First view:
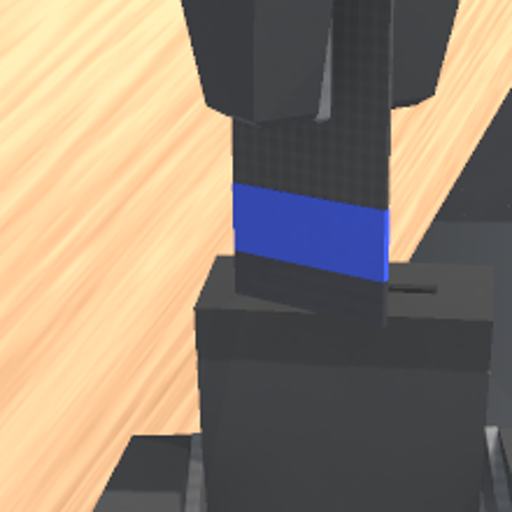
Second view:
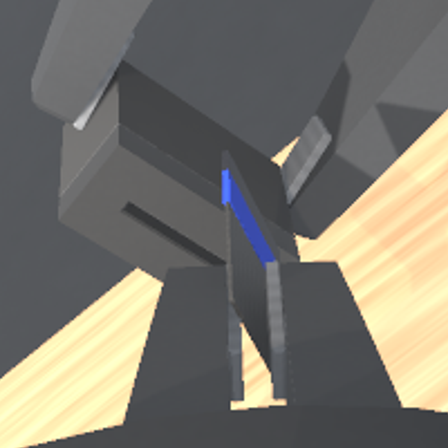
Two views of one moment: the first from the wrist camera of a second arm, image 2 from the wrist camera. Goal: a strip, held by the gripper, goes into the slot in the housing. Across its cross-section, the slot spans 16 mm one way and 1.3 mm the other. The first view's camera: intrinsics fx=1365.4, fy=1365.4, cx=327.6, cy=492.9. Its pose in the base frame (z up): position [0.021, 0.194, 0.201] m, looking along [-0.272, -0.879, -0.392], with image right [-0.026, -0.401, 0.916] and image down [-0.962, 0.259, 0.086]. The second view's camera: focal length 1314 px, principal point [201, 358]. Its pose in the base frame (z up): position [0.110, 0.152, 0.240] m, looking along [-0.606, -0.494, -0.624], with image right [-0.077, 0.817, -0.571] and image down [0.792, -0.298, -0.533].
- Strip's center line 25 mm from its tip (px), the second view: [260, 344]
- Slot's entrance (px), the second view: [181, 241]
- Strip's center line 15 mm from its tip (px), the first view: [308, 134]
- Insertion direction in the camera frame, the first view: [0.00, 0.84, 0.54]
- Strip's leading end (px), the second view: [251, 202]
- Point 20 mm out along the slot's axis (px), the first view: [349, 70]
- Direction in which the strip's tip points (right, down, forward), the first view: [0.00, 0.88, 0.47]
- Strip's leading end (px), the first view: [309, 308]
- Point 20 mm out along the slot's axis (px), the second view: [189, 341]
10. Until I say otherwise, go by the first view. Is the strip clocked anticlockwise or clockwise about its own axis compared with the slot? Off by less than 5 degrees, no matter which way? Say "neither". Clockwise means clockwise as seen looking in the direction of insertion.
Clockwise
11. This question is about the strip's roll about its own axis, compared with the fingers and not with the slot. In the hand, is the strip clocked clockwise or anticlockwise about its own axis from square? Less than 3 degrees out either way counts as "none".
Anticlockwise
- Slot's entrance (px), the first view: [348, 286]
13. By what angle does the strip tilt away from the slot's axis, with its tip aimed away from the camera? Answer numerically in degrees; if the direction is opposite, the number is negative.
-5
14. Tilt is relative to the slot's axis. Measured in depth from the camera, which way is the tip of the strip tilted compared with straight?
Toward the camera
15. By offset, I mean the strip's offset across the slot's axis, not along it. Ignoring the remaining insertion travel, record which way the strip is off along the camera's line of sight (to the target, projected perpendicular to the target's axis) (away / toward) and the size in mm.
Toward, 9.6 mm
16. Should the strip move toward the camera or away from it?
away
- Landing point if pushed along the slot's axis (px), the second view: [249, 193]
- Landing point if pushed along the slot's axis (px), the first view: [309, 331]
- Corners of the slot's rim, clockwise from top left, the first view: [264, 279], [434, 286], [433, 292], [262, 285]
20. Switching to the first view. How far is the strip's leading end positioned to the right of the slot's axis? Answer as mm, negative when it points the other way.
-3.5
